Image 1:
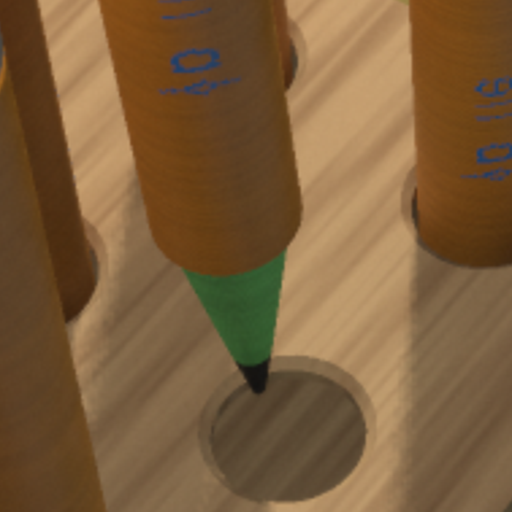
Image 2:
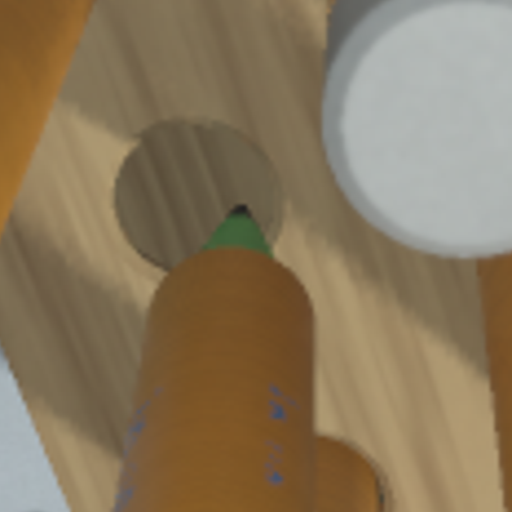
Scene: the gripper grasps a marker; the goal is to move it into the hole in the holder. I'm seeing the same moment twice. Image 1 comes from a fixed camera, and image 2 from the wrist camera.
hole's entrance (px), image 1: [287, 429]
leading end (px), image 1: [258, 388]
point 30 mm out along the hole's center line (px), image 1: [267, 254]
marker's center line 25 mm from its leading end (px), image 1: [231, 240]
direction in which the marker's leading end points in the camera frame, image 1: [0.05, 0.58, 0.81]
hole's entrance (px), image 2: [192, 205]
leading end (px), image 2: [241, 210]
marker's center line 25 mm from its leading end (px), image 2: [232, 307]
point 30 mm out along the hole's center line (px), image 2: [167, 330]
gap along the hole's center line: 1.7 mm
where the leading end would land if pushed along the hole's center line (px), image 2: [242, 204]
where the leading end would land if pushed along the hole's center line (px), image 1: [259, 397]
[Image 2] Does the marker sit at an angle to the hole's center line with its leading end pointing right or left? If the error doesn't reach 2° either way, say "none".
none
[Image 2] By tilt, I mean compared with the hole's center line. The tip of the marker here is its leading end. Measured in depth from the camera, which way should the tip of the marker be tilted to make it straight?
Toward the camera
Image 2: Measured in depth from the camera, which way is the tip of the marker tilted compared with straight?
Away from the camera
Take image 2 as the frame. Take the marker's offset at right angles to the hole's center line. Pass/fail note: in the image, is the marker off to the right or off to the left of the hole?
Off to the right
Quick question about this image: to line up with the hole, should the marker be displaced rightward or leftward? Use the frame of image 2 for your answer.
It should be displaced leftward.
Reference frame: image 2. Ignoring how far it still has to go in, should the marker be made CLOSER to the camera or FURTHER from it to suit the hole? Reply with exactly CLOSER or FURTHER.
FURTHER
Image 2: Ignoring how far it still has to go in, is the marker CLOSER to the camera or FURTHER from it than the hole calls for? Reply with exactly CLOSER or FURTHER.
CLOSER
